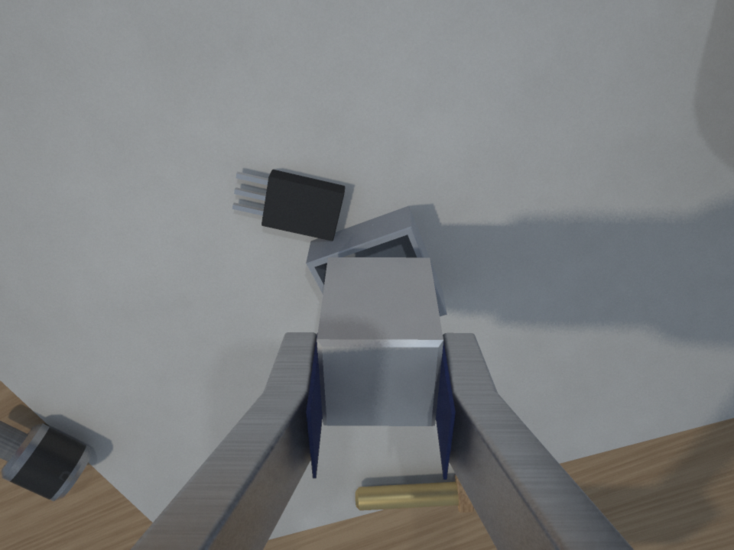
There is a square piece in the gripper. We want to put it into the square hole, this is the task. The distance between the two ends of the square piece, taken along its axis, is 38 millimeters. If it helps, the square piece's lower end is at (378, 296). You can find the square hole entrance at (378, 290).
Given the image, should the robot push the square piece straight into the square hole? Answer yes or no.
No. Roll the square piece 22° counterclockwise, as seen from its tail end. Then push it straight in.

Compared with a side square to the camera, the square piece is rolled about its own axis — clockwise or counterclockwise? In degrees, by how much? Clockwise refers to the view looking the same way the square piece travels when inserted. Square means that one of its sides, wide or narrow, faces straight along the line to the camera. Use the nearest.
clockwise, 1°

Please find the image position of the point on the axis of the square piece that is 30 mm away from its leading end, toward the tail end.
(379, 365)

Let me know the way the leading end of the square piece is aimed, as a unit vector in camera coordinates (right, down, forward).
[0.01, -0.55, 0.83]

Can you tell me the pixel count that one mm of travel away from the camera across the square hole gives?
2.7

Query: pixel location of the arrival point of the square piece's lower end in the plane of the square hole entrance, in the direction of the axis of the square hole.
(378, 290)

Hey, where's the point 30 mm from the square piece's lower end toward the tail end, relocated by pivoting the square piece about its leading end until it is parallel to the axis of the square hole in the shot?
(378, 362)

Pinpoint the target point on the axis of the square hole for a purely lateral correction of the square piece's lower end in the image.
(378, 296)
